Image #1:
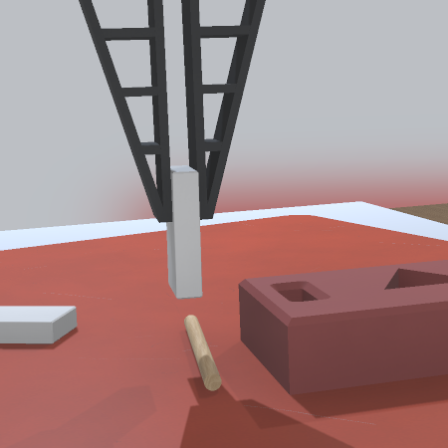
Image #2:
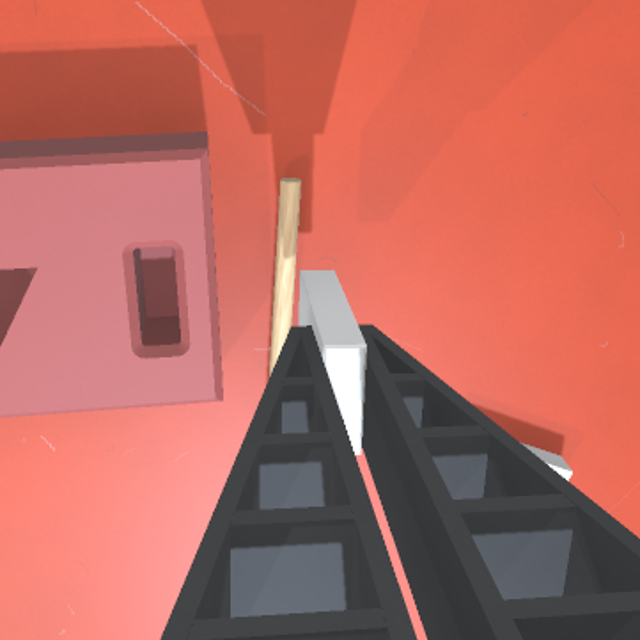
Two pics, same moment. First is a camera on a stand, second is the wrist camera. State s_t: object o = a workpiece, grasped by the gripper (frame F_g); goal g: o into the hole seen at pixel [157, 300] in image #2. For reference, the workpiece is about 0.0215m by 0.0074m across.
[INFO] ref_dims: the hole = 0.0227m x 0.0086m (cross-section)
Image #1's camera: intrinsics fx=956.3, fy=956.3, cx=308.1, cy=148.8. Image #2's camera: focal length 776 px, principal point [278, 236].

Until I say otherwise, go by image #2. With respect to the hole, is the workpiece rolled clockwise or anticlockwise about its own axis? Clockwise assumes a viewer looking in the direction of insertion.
Clockwise
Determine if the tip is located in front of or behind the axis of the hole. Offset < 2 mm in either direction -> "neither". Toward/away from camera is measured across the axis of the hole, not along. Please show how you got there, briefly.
Image #2: tip at [315, 316], hole at [157, 300]
Image #1: tip at [185, 290], hole at [299, 291]
Let g be the gap along the axis, d the offset away from image #2's camera, and s the offset to the right in image #2
s ≈ 33.3 mm
In image #2 it looks -1.0 mm out along the axis: 0.39 g + 0.89 d - 0.23 s = -1.0
In image #1 it looks 1.2 mm out along the axis: 0.98 g + 0.21 d - 0.07 s = 1.2
Solving: g = 2.2 mm, d = 6.5 mm
Answer: Behind
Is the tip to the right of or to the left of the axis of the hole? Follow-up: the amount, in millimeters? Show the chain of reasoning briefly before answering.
Tip at [315, 316], hole at [157, 300]
Gap along the axis ≈ 2.2 mm
Pushed straight in, it lands at [314, 312]
Its miss has a component of 155.0 px to the right
Scale that way ≈ 4.66 px/mm
Offset = 155.0 / 4.66 = 33.3 mm
Answer: Right, 33.3 mm
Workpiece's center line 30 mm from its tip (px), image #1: [181, 189]
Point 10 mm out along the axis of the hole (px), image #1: [298, 258]
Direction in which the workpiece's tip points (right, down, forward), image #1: [0.02, 1.00, 0.07]
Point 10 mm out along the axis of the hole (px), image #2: [154, 320]
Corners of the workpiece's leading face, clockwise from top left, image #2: [301, 271], [332, 270], [329, 359], [299, 360]
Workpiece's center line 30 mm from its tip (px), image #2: [337, 385]
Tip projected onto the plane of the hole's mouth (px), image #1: [185, 298]
